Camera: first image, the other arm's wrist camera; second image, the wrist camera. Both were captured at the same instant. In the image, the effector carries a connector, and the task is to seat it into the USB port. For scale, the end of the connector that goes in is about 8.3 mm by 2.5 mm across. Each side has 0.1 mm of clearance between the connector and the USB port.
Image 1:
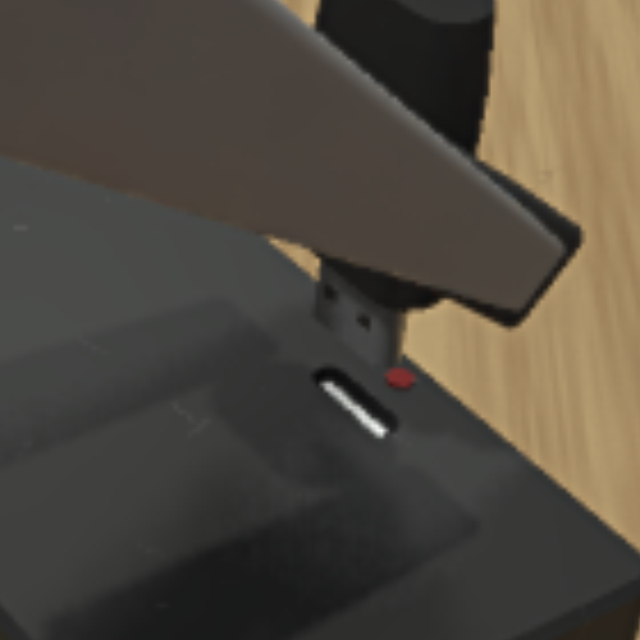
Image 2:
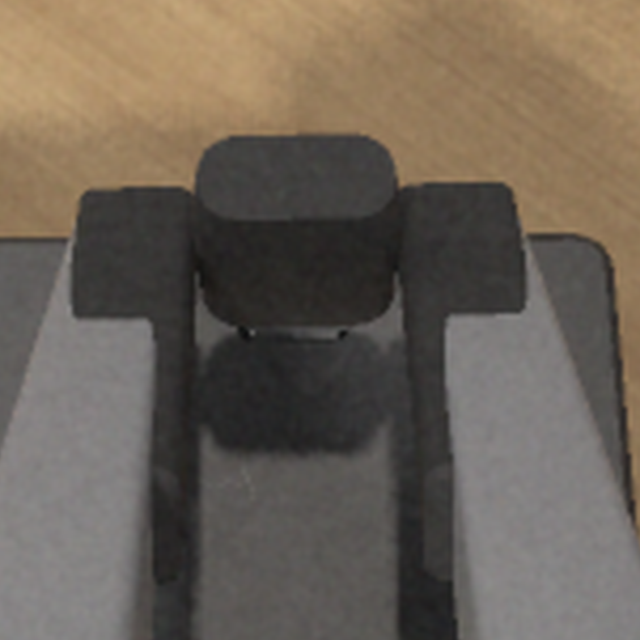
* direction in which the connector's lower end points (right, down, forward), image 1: [0.05, 0.75, 0.66]
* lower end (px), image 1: (355, 338)
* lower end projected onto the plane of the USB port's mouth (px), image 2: (297, 343)
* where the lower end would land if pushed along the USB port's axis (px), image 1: (343, 409)
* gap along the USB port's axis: 6.7 mm
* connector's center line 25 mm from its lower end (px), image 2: (296, 199)
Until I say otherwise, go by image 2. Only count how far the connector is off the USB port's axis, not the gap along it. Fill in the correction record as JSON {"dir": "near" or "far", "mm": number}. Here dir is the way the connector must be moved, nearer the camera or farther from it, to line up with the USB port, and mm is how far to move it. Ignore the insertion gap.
{"dir": "far", "mm": 1.4}
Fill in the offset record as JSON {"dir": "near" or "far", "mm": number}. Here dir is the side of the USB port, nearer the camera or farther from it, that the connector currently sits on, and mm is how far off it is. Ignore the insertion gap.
{"dir": "near", "mm": 1.4}
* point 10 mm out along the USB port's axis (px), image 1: (374, 293)
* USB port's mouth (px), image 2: (293, 325)
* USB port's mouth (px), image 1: (355, 400)
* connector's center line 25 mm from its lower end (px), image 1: (402, 33)
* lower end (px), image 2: (298, 316)
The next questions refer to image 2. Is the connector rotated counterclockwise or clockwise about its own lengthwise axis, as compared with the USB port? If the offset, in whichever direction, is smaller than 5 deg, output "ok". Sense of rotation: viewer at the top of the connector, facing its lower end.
ok
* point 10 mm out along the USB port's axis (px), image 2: (294, 283)
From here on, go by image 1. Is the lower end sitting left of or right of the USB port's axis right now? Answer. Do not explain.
left
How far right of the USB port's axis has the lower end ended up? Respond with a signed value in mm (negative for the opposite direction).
-0.8
